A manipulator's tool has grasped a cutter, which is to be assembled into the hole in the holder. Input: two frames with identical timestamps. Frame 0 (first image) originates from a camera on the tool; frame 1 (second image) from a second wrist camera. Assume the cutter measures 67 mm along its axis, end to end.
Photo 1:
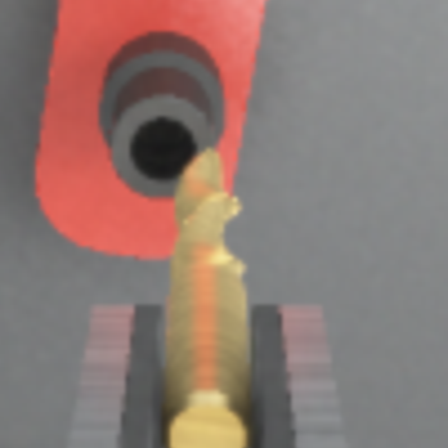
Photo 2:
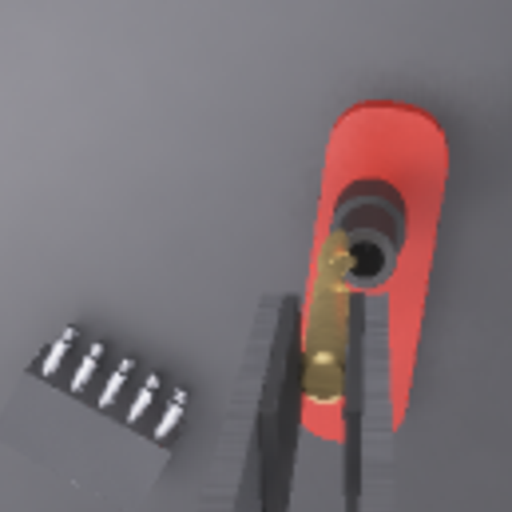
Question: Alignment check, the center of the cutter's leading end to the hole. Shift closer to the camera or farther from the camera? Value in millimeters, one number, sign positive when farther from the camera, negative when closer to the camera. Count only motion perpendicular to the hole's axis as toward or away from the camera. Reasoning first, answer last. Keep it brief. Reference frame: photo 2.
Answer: Photo 2: leading end at (338, 246), hole at (365, 259)
Photo 1: leading end at (207, 178), hole at (163, 149)
Let g be the gap along the axis, d the offset away from photo 2's camera, and s the offset to the right in photo 2
s ≈ -5.9 mm
In photo 2 it looks -2.0 mm out along the axis: 0.34 g + 0.94 d + 0.03 s = -2.0
In photo 1 it looks 3.6 mm out along the axis: 0.26 g - 0.95 d - 0.15 s = 3.6
Solving: g = 1.4 mm, d = -2.5 mm
Answer: 2.5
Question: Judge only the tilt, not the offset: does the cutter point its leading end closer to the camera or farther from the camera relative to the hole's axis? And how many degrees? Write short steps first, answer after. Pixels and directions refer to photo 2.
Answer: Leading end at (338, 246)
50 mm back along its center line: (328, 337)
If it were straight, that would be at (320, 348)
The difference has a component of 12.0 px closer to the camera
At about 5.75 px/mm, that's 12.0 / 5.75 = 2.1 mm
Its rear end leans asin(2.1 / 50) = 2° that way, so its leading end points farther from the camera
Answer: Farther, 2 degrees
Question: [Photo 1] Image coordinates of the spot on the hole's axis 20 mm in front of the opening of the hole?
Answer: (163, 196)
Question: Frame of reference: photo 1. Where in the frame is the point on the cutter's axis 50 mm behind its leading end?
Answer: (207, 350)
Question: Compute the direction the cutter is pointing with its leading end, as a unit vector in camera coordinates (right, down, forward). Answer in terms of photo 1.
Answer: [0.00, -0.27, 0.96]
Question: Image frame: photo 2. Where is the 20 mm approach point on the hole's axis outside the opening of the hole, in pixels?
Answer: (361, 295)
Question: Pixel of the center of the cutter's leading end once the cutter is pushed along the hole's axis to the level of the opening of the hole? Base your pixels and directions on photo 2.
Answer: (338, 244)
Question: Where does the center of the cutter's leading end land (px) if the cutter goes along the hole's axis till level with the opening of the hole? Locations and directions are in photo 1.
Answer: (206, 175)
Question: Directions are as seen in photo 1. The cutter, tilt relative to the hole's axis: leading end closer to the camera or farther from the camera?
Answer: Closer
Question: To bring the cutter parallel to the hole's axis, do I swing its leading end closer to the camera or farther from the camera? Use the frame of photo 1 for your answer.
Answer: Farther
